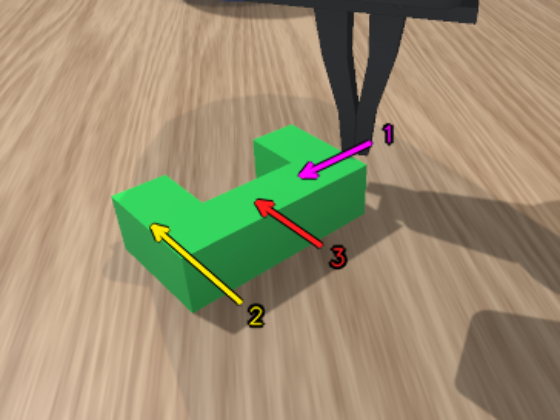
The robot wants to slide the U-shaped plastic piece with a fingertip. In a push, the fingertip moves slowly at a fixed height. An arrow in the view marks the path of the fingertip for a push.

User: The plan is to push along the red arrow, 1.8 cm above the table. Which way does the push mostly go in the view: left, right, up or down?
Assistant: left

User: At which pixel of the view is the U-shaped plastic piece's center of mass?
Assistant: (255, 209)

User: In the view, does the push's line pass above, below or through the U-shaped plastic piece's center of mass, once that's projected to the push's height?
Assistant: Through it

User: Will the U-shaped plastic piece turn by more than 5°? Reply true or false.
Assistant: false
